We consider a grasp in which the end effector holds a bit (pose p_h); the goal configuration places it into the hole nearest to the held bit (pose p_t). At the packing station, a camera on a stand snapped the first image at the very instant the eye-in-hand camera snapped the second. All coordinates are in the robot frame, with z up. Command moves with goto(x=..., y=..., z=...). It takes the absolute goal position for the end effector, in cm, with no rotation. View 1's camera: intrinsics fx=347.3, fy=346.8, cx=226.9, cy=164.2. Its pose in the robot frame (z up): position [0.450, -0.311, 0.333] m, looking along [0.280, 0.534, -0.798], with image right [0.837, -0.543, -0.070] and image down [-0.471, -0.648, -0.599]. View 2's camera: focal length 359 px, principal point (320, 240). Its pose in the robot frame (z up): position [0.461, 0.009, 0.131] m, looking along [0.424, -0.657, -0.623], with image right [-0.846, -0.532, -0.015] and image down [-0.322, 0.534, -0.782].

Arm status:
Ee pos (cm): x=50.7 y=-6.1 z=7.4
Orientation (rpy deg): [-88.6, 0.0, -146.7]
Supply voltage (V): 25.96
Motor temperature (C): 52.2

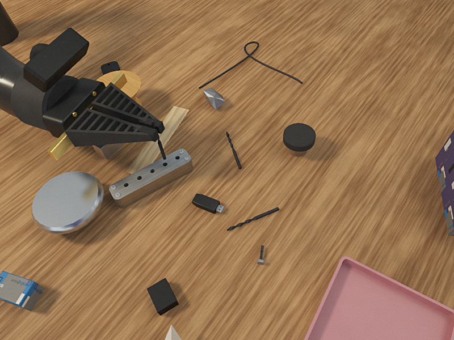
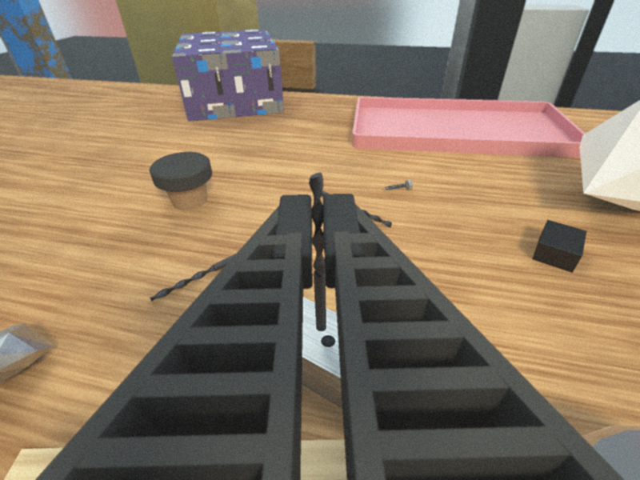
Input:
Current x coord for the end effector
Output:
50.7
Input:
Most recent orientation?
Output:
[-88.6, 0.0, -146.7]
